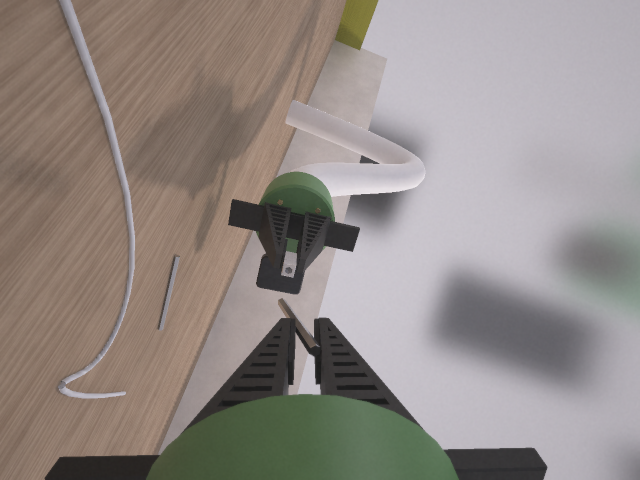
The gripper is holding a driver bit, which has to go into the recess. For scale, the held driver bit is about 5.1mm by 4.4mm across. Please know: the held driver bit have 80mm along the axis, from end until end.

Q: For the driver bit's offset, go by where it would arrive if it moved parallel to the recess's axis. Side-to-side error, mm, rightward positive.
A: -2.0 mm

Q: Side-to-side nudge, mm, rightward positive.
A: 2.0 mm

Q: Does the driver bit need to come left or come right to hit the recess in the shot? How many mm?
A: Right, 2.0 mm

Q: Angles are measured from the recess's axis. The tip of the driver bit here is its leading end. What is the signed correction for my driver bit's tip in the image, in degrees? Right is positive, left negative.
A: 11°

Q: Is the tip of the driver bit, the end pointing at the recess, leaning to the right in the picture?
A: No

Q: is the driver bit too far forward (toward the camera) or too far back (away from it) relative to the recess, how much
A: too far back, 5.6 mm

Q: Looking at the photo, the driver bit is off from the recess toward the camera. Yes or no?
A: No

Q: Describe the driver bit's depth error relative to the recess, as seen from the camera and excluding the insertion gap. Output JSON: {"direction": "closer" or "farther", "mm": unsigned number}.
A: {"direction": "farther", "mm": 5.6}

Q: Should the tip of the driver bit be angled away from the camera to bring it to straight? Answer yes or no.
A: no

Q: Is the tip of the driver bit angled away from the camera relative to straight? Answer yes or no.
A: yes

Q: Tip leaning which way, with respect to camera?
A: Away from the camera.
